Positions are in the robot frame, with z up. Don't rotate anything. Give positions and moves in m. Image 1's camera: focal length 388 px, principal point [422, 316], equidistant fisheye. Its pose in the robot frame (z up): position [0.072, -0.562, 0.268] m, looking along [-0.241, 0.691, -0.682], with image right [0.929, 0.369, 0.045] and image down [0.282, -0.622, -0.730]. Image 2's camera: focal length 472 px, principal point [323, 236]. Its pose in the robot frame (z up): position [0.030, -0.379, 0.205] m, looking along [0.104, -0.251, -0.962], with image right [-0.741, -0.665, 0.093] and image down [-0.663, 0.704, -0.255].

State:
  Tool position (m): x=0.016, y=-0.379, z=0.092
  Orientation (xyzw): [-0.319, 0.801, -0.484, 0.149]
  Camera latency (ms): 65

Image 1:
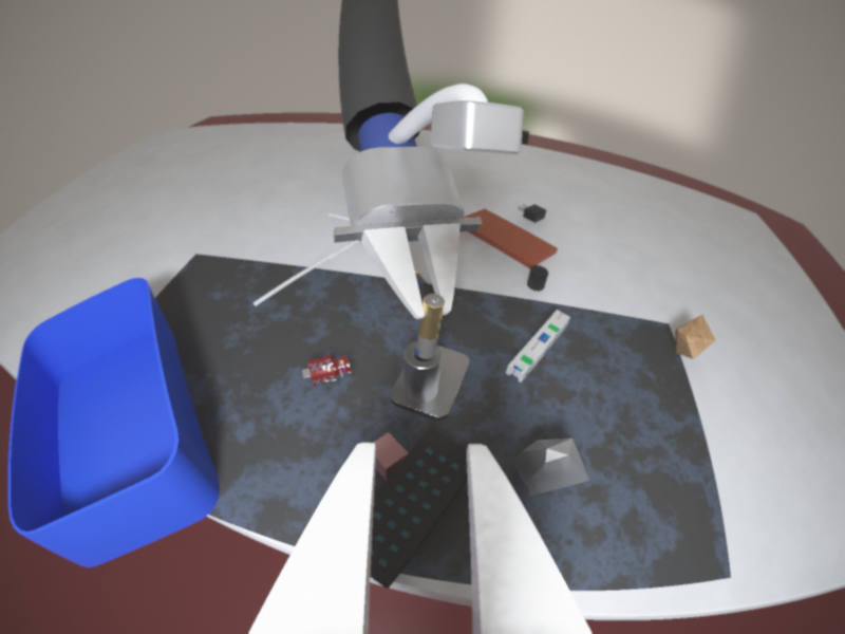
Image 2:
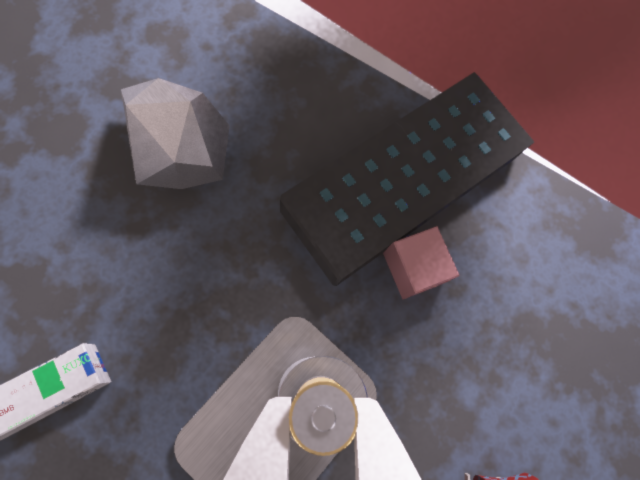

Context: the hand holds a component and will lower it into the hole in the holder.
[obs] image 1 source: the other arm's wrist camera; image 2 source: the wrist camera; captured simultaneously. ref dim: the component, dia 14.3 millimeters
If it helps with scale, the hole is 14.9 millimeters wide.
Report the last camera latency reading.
65 ms
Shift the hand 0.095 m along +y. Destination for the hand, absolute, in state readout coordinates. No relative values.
x=0.016, y=-0.284, z=0.092
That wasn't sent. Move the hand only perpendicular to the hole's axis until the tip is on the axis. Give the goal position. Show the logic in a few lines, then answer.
Now at x=0.016, y=-0.379, z=0.092
Move by x=-0.002, y=0.000, z=0.000
x: 0.016 - 0.002 = 0.014
y: -0.379 + 0.000 = -0.379
z: 0.092 + 0.000 = 0.092
So: x=0.014, y=-0.379, z=0.092
